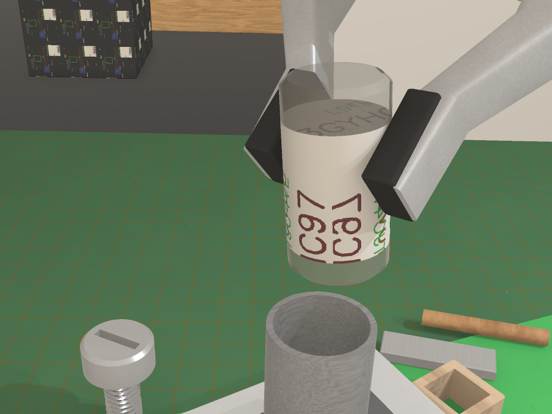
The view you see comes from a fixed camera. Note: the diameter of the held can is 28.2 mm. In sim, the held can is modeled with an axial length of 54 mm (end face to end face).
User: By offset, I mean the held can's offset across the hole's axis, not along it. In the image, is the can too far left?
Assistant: No

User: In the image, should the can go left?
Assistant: Yes

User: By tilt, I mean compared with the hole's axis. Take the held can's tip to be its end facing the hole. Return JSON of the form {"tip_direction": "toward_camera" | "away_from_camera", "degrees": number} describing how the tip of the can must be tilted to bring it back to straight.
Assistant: {"tip_direction": "away_from_camera", "degrees": 2}

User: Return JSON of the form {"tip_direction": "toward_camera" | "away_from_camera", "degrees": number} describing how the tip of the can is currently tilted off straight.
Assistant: {"tip_direction": "toward_camera", "degrees": 2}

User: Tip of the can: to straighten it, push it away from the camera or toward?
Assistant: Away

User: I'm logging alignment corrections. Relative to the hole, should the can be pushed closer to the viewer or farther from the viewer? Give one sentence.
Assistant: It should be pushed farther from the viewer.

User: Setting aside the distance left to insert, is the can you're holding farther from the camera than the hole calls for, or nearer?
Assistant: Nearer

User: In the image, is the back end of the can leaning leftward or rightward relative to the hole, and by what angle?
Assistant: Leftward, 5°

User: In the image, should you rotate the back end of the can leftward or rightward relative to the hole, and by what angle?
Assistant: Rightward, 5°
